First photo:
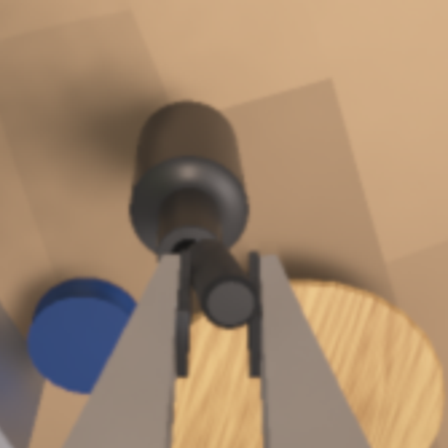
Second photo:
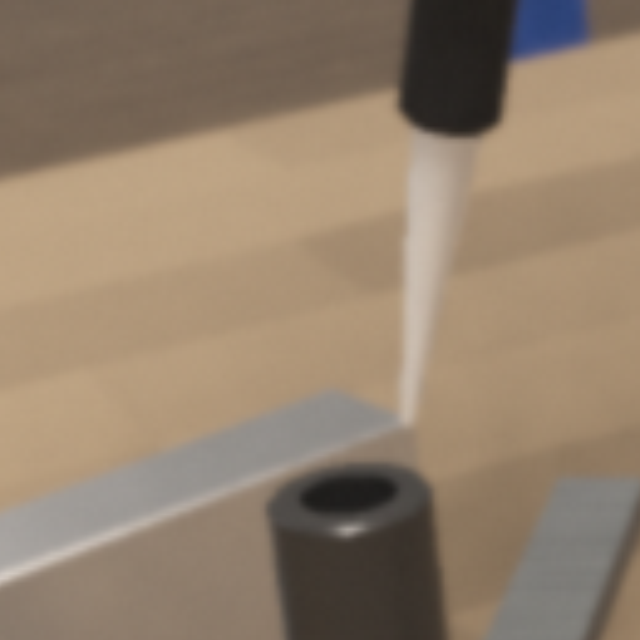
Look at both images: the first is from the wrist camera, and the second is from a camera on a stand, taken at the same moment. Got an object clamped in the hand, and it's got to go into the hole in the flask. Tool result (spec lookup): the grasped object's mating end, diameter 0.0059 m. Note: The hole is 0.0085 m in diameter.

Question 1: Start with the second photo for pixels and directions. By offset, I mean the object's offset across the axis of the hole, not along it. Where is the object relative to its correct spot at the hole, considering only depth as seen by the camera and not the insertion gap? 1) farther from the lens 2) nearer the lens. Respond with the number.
2

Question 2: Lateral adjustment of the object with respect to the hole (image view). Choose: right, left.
Left

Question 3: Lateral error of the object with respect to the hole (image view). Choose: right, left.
Right

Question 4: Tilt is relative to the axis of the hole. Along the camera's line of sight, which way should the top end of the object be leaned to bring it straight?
Away from the camera

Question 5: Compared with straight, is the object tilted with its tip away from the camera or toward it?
It's tilted with its tip away from the camera.

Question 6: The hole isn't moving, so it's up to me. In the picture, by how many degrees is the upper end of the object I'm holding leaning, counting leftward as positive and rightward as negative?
-13°
